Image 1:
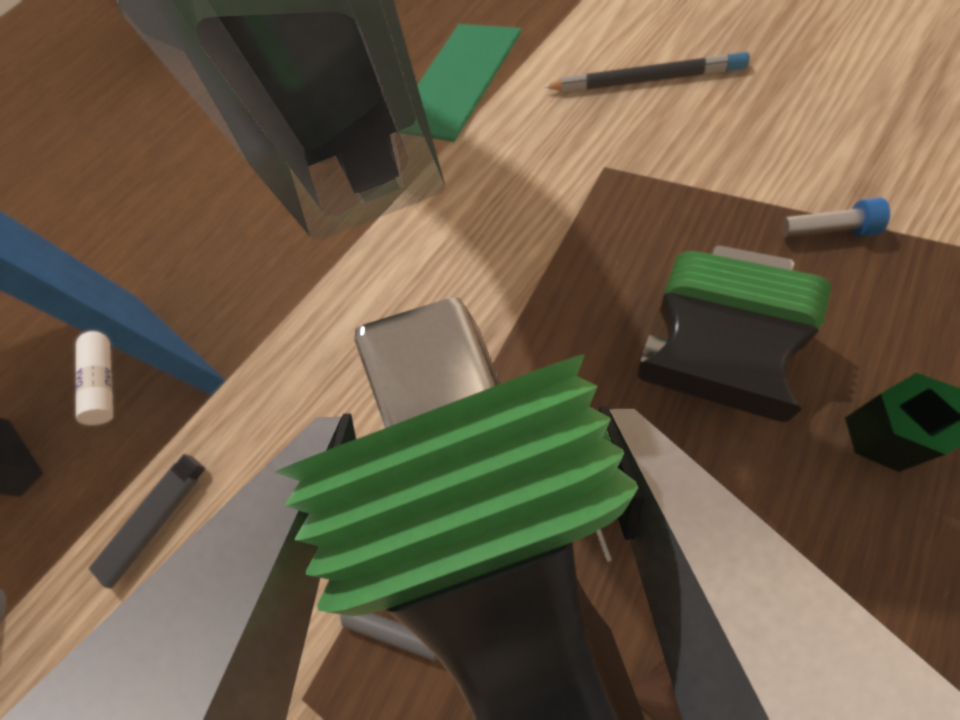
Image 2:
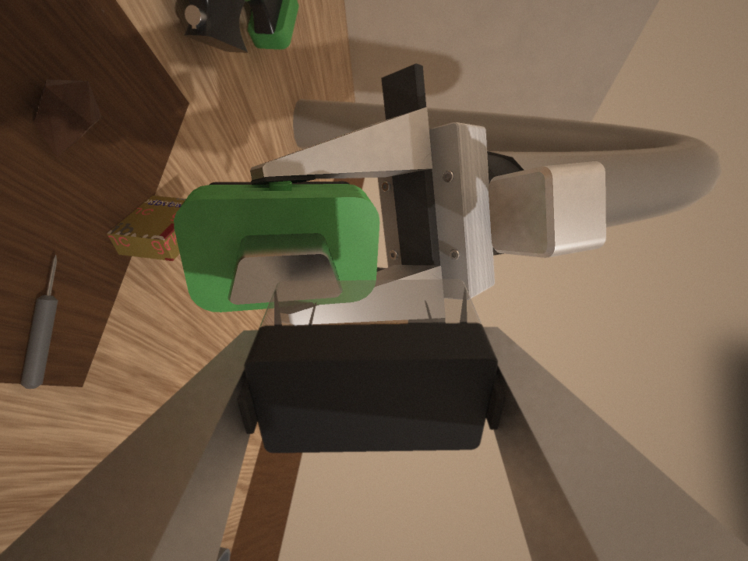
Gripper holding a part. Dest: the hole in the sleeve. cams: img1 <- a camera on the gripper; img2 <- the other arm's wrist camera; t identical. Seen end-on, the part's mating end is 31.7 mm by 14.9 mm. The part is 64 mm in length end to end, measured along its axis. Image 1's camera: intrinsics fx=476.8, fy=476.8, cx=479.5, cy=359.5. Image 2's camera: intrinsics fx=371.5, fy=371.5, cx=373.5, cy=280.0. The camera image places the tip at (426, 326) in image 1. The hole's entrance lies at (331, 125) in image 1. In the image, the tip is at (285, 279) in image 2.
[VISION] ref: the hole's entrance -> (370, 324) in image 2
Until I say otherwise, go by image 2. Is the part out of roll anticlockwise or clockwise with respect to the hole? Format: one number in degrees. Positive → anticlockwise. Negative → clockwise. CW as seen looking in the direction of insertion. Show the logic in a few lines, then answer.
Across its tip, its midline runs from (228, 282) to (339, 275)
Matched to the hole, that would run from (229, 285) to (339, 273)
So it's rolled about 3° anticlockwise
So: 3

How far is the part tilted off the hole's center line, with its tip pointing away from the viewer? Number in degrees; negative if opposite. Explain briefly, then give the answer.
Tip at (285, 279)
50 mm back along its center line: (283, 216)
If it were straight, that would be at (310, 213)
The difference has a component of 6.9 px away from the viewer
At about 2.42 px/mm, that's 6.9 / 2.42 = 2.9 mm
Its tail end leans asin(2.9 / 50) = 3° that way, so its tip points toward the viewer
So: -3

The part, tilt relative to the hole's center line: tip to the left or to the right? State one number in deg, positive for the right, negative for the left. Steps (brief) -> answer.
Tip at (285, 279)
50 mm back along its center line: (283, 216)
If it were straight, that would be at (310, 213)
The difference has a component of 25.6 px to the left
At about 2.64 px/mm, that's 25.6 / 2.64 = 9.7 mm
Its tail end leans asin(9.7 / 50) = 11° that way, so its tip points to the right
So: 11
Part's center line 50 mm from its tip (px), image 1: (542, 639)
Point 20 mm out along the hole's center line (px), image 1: (377, 255)
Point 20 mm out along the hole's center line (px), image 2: (370, 279)
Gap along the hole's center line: 20.0 mm
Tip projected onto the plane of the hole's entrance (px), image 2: (269, 324)
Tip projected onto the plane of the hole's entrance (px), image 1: (389, 225)
